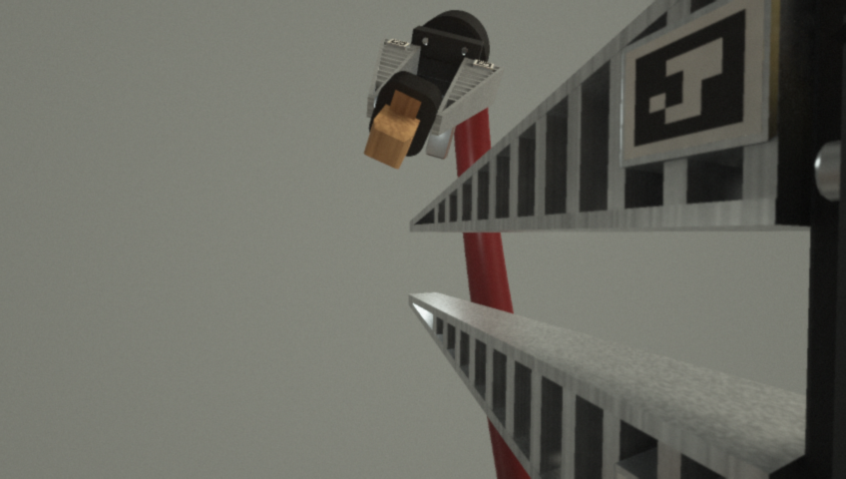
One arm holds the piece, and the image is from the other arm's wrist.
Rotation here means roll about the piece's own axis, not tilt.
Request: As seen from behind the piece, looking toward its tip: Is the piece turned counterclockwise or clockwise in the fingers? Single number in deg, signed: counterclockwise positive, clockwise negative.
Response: +12
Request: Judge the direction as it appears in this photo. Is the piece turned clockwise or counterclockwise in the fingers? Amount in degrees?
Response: Clockwise, 12°
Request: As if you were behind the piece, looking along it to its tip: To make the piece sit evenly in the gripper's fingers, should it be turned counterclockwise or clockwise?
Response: Clockwise
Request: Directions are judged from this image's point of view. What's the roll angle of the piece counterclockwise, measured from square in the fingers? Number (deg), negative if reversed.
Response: -12
